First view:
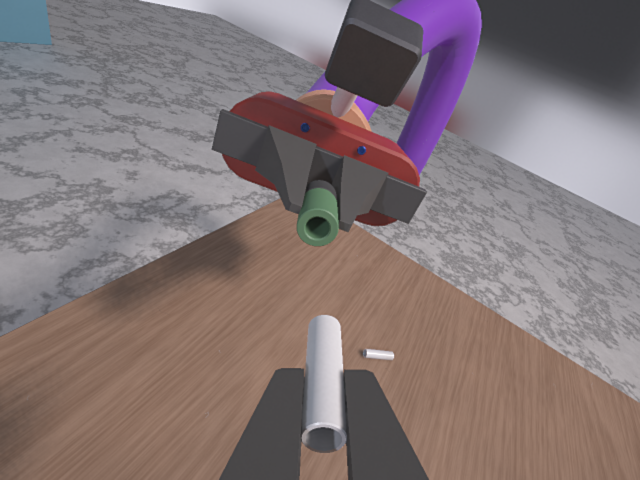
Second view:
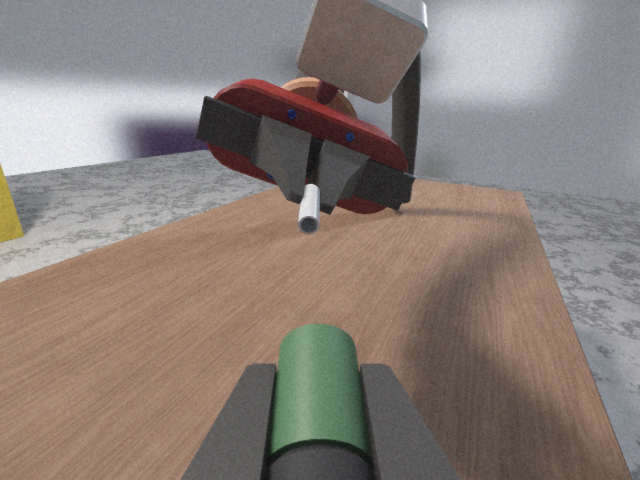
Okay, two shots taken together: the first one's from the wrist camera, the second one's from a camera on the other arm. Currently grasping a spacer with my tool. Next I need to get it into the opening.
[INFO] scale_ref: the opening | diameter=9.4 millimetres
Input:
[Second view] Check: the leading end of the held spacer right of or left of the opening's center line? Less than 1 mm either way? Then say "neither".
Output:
Left
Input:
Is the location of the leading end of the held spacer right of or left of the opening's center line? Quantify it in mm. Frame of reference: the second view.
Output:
Left, 2 mm
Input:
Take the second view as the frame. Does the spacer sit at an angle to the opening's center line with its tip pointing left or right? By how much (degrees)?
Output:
Left, 1 degree
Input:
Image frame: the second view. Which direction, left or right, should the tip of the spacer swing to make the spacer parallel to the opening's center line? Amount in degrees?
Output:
Right, 1 degree
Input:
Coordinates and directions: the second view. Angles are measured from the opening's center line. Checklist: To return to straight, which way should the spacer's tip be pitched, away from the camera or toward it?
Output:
The tip should be pitched 3° toward the camera.
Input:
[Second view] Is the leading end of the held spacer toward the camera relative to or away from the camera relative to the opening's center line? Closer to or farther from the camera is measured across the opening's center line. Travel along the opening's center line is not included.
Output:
Toward
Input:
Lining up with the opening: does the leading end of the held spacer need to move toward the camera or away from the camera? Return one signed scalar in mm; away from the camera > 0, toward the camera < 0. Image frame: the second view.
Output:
2
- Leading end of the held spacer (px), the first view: (324, 327)
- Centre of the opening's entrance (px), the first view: (317, 228)
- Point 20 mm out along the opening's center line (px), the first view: (316, 255)
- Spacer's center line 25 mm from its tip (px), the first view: (323, 427)
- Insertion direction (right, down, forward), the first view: [0.04, -0.48, 0.88]
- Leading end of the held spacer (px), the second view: (308, 225)
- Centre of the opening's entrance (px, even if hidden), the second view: (317, 349)
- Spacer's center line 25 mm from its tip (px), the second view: (310, 194)
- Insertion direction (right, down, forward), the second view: [0.00, 0.51, -0.86]
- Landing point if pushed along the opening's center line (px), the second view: (306, 344)
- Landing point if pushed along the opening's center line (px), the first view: (325, 227)
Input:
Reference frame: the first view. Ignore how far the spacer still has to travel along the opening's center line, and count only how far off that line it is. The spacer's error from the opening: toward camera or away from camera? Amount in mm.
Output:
Toward camera, 1 mm.
